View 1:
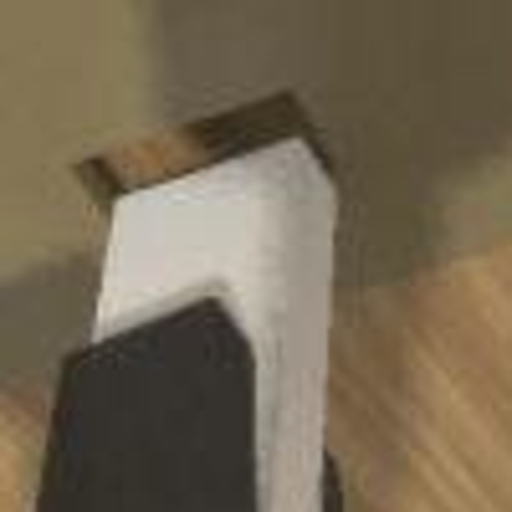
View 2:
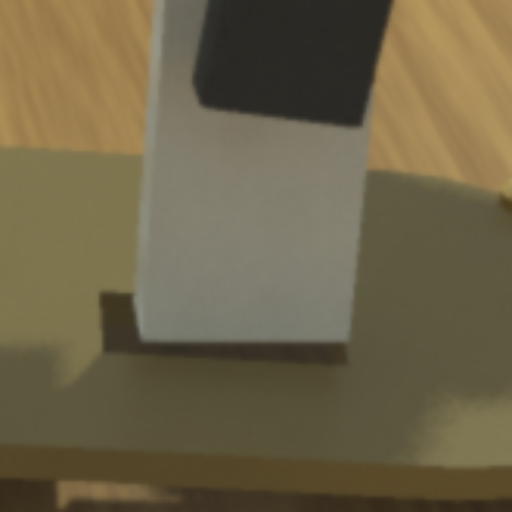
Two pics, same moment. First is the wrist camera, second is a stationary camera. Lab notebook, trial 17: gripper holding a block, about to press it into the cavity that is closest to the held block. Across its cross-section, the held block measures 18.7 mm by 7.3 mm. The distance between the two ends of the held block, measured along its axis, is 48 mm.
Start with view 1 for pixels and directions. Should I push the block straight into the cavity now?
No. Swing the block's back end 3° right, pivoting on its tip. Twist it 3° clockwise, as seen from its back end. Move the block 2.1 mm left and 1.3 mm toward the camera. Then guide it straight in.
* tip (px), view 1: (225, 194)
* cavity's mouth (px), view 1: (203, 168)
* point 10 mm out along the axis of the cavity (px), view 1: (199, 249)
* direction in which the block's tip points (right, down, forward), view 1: [0.09, -0.78, 0.62]
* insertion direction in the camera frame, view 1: [0.04, -0.80, 0.60]
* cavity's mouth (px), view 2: (222, 328)
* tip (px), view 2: (240, 324)
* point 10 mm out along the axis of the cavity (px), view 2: (234, 233)
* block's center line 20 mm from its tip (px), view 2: (257, 124)
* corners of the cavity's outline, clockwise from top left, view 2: (98, 291), (336, 304), (349, 366), (103, 352)
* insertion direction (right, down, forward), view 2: [-0.11, 0.87, 0.48]
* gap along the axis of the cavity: 1.8 mm
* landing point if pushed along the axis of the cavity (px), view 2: (238, 341)
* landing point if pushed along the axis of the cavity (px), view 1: (226, 180)
